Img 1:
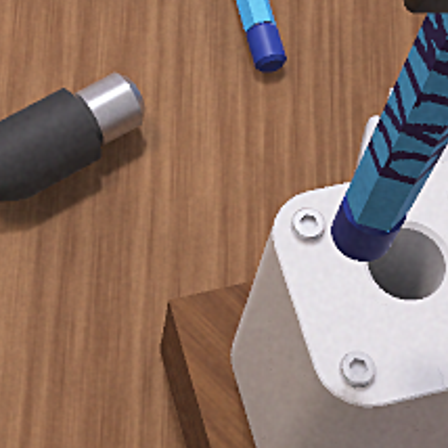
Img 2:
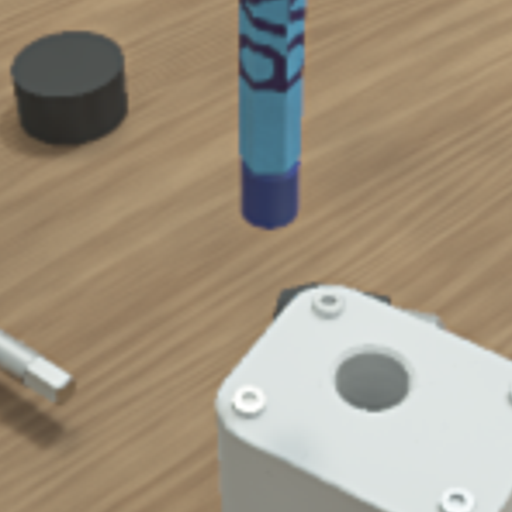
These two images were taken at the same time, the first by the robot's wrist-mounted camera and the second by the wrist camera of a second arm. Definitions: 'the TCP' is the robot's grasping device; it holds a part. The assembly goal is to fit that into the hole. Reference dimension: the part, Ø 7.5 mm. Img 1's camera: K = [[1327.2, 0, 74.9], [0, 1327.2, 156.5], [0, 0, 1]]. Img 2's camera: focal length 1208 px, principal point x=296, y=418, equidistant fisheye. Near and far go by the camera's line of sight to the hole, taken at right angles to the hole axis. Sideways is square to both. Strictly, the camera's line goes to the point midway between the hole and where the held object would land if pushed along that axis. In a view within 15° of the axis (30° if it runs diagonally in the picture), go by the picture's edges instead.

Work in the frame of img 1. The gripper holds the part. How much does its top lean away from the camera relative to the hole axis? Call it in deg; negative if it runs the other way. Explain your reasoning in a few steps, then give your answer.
If it were straight, the part would be seen about 26° from end-on
It's seen about 26° from end-on
Its top leans 26 - 26 = 0°
Answer: 0
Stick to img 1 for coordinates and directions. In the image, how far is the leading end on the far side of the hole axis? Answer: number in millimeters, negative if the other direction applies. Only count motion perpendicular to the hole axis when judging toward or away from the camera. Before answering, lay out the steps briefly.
Img 1: leading end at x=360, y=236, hole at x=407, y=261
Img 2: leading end at x=269, y=215, hole at x=372, y=377
Let g be the gap along the axis, d the offset away from img 1's camera, and s the offset to the right in img 1
s ≈ -7.0 mm
In img 1 it looks -0.3 mm out along the axis: 0.43 g + 0.9 d + 0.04 s = -0.3
In img 2 it looks 19.5 mm out along the axis: 0.63 g + 0.28 d - 0.72 s = 19.5
Solving: g = 29.2 mm, d = -14.0 mm
Answer: -14.0
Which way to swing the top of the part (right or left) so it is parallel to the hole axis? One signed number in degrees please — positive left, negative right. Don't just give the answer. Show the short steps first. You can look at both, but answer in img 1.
Leading end at x=360, y=236
30 mm back along its center line: x=418, y=122
If it were straight, that would be at x=416, y=122
The difference has a component of 1.4 px right
At about 10.05 px/mm, that's 1.4 / 10.05 = 0.1 mm
Its top leans asin(0.1 / 30) = 0° that way
Answer: 0
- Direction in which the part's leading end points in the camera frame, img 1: [0.00, 0.44, 0.90]
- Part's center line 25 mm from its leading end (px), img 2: x=271, y=59
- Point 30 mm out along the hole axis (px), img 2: x=389, y=229
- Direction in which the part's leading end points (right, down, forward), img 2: [-0.02, 0.60, 0.80]
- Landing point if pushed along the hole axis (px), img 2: x=268, y=358
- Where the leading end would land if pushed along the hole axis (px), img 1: x=320, y=315
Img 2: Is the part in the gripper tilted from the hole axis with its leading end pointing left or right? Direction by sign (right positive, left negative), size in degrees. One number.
0
